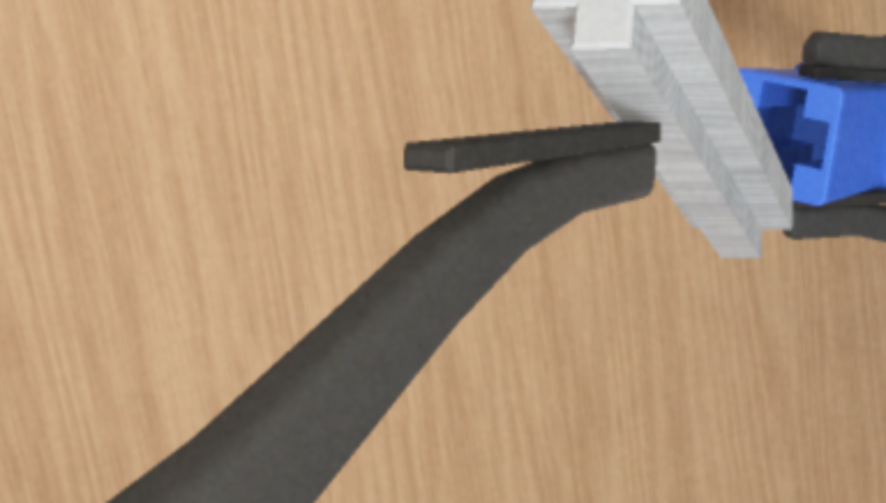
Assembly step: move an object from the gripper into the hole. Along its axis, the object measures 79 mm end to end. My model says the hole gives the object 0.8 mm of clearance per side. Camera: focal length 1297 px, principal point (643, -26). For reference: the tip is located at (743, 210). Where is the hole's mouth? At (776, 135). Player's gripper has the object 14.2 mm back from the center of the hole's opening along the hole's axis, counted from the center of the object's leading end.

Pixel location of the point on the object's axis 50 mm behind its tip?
(671, 88)

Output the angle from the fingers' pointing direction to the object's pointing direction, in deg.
23°

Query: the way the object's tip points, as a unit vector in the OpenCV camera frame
[0.23, 0.44, 0.87]

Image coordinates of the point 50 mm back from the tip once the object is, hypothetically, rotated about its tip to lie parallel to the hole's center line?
(593, 251)

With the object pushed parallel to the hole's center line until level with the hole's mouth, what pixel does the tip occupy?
(774, 201)

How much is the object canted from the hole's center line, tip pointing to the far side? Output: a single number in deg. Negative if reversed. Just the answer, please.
14

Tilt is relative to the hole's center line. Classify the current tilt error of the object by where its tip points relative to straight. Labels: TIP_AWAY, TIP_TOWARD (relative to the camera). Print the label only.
TIP_AWAY

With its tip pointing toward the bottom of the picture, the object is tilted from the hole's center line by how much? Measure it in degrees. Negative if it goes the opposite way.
19

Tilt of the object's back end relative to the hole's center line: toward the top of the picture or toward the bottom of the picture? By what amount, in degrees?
Up, 19°

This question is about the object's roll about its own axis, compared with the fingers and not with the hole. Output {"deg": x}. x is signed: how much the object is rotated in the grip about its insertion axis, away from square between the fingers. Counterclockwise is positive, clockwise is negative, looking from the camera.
{"deg": 3}

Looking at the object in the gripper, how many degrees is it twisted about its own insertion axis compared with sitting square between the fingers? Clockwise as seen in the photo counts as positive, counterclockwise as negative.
-3°

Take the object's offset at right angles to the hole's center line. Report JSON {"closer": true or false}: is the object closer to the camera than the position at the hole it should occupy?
{"closer": false}

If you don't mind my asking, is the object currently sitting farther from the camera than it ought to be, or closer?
farther

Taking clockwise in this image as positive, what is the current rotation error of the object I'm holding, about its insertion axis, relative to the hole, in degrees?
-14°

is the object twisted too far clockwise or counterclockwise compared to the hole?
counterclockwise
